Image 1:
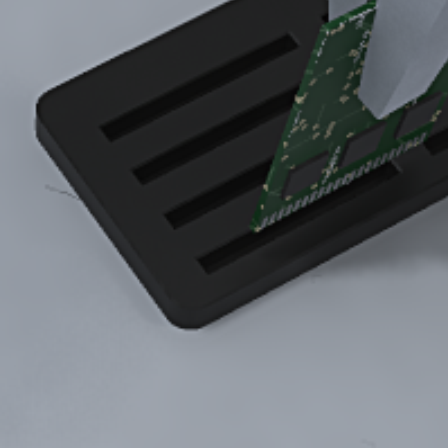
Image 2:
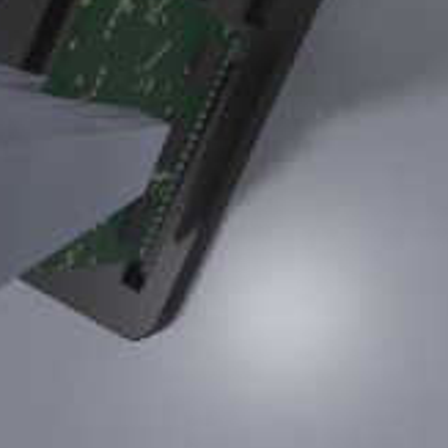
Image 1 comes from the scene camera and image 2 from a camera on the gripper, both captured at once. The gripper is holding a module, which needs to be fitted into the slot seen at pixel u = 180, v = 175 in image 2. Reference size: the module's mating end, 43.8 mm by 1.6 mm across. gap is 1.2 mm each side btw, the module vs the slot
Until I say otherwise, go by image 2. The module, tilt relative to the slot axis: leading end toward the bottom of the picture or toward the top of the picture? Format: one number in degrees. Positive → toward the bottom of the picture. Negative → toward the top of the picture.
4

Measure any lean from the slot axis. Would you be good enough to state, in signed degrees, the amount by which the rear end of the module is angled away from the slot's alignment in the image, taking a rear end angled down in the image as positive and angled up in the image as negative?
-4°

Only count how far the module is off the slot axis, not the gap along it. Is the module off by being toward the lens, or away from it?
Toward the lens, 5 mm.

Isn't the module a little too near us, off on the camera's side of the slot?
Yes

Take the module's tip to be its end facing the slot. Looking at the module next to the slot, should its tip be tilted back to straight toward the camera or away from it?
Its tip should be tilted back toward the camera.

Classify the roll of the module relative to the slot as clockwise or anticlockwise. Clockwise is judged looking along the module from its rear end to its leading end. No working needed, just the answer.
Anticlockwise

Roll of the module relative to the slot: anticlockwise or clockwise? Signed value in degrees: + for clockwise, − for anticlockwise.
-3
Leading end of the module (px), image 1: (339, 183)
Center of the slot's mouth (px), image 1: (300, 214)
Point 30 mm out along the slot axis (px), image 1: (319, 127)
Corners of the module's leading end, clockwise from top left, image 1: (250, 226), (420, 135), (425, 141), (255, 232)
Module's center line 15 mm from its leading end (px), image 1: (358, 137)
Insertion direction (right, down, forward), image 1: [-0.02, 0.42, 0.91]
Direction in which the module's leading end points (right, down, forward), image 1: [-0.12, 0.45, 0.89]
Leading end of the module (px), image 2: (188, 145)
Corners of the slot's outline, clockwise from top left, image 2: (223, 58), (241, 67), (138, 290), (121, 281)
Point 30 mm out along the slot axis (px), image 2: (110, 181)
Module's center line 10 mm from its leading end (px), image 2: (171, 141)
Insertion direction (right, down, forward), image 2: [0.20, 0.00, 0.98]
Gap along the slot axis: 8 mm
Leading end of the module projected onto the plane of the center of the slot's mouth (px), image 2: (203, 145)
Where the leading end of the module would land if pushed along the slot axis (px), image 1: (333, 204)

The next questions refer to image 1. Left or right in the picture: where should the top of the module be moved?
Left

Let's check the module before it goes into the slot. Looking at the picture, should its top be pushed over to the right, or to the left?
Left

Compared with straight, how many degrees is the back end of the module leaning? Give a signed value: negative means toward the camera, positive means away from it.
+3°

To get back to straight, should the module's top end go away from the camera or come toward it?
Toward
